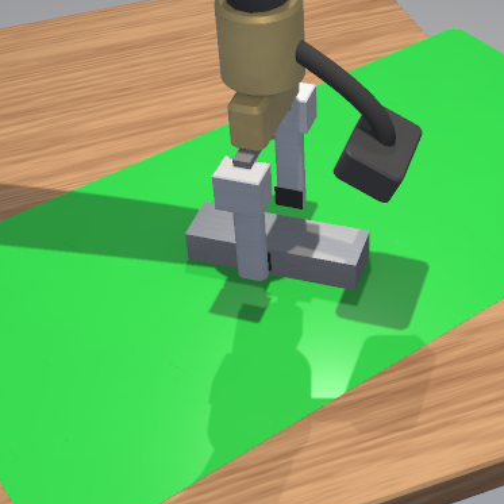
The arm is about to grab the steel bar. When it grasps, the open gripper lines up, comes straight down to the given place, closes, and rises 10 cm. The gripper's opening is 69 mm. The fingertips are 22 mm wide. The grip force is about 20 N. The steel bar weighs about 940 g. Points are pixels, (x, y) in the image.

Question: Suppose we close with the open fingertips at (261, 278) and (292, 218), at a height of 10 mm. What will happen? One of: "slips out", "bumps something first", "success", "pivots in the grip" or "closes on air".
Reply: success
